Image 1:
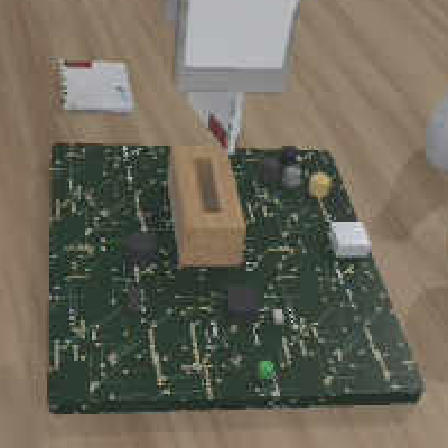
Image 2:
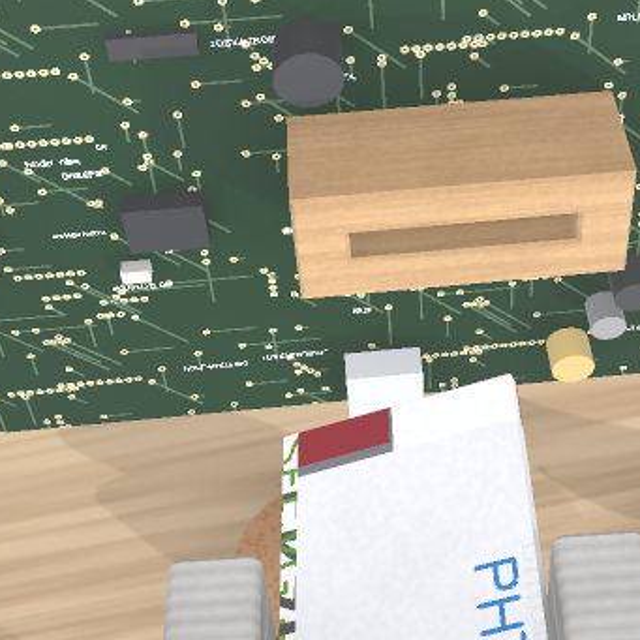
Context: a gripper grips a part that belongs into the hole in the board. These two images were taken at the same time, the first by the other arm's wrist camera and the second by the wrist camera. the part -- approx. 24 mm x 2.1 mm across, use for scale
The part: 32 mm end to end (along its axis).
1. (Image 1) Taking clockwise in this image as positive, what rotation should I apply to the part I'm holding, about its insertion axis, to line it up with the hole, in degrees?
+19.4°
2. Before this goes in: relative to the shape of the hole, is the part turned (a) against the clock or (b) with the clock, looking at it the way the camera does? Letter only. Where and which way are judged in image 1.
a
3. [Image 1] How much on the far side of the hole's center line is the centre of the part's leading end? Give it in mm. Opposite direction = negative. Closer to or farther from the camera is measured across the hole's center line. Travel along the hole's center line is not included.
-9.8
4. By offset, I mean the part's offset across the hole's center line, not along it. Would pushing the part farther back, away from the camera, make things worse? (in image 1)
No
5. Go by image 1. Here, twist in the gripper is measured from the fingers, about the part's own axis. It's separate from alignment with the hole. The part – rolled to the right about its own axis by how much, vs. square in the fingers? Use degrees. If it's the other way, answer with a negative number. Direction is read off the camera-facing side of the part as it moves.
19.4
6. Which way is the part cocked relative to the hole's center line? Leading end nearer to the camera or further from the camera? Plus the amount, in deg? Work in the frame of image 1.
Further, 2.3°
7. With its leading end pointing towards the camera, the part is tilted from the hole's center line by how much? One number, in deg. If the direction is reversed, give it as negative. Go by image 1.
-2.3
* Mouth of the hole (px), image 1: [206, 183]
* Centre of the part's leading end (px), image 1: [210, 127]
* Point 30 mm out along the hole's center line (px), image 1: [219, 87]
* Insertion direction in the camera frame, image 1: [-0.12, 0.71, 0.69]
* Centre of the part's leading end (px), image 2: [398, 410]
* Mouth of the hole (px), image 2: [464, 238]
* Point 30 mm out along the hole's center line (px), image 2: [502, 469]
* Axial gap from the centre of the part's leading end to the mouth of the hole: 24.0 mm
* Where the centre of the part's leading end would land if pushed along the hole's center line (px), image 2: [380, 230]
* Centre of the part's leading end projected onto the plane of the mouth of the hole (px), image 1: [201, 203]
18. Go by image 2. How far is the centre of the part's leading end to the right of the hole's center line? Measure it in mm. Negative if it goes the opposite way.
-9.3
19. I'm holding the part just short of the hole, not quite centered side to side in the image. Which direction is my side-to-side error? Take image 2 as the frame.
Leftward.
